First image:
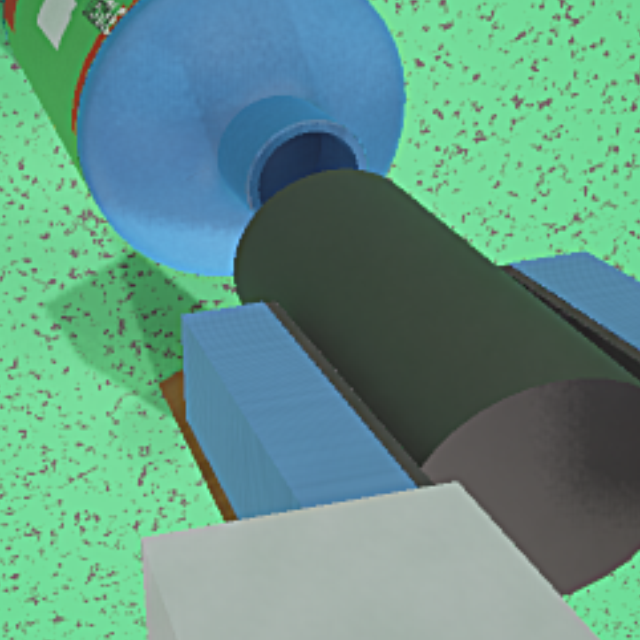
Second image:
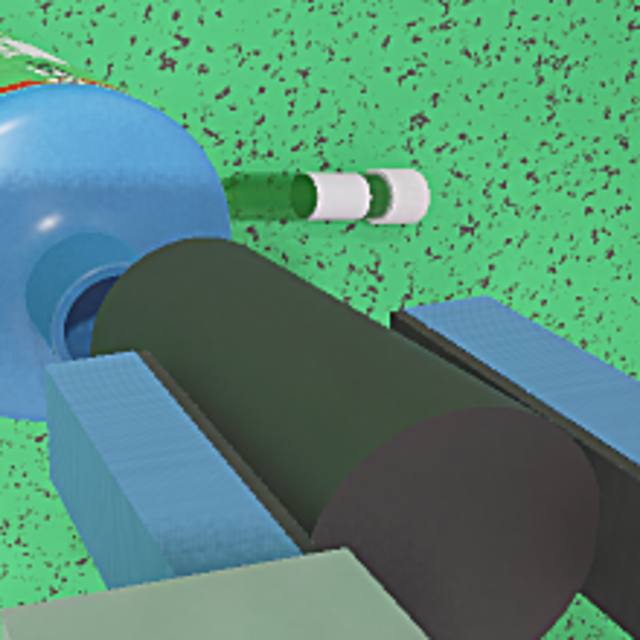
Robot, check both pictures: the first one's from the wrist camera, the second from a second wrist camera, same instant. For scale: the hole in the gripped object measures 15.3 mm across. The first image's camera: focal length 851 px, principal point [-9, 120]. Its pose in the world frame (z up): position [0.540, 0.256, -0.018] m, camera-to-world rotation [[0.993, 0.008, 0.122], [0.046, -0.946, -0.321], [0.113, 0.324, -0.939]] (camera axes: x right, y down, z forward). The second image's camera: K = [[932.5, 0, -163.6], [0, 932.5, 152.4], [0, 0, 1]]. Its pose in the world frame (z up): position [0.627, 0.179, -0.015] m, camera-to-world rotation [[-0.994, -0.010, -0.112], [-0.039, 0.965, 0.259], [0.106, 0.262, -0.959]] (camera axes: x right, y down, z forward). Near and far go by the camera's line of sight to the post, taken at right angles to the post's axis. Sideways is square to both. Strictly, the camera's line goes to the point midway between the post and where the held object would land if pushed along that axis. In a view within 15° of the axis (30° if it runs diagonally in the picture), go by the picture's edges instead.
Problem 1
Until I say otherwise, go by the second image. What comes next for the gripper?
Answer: Swing the gripped object's back end 3° left, pivoting on its leading end. Shift the gripped object 4.5 mm left and 1.0 mm away from the camera. Then push it straight on.
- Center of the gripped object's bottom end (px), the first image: [327, 256]
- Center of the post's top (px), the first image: [308, 180]
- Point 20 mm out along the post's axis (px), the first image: [412, 267]
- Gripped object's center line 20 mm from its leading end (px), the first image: [441, 384]
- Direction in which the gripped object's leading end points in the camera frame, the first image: [-0.09, -0.36, 0.93]
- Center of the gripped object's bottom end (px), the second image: [190, 336]
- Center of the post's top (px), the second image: [117, 326]
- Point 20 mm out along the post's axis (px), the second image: [211, 431]
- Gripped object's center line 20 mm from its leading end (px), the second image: [327, 450]
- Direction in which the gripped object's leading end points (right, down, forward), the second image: [-0.13, -0.23, 0.97]
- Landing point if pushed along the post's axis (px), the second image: [143, 291]
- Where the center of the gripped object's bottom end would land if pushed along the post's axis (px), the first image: [282, 212]
